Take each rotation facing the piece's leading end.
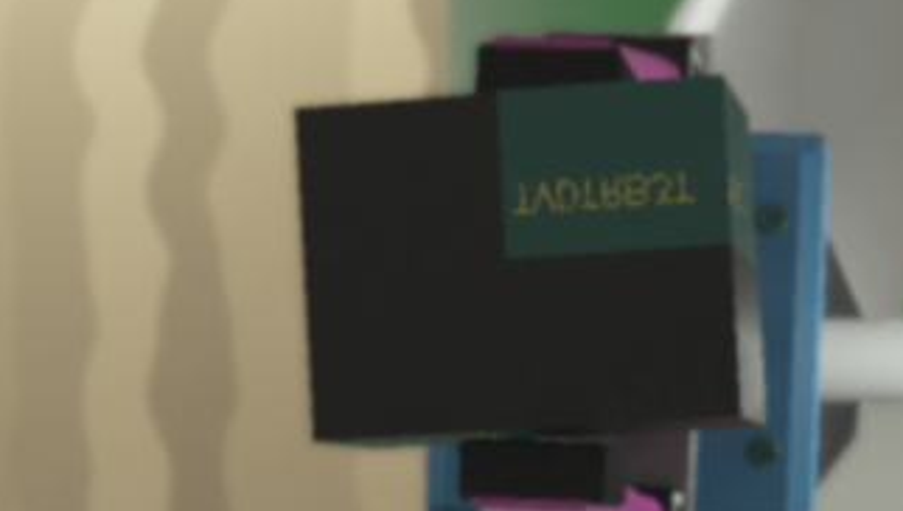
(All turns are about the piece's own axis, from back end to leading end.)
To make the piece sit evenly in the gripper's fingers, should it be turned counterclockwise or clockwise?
Clockwise
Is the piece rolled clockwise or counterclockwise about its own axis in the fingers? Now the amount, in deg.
6° counterclockwise
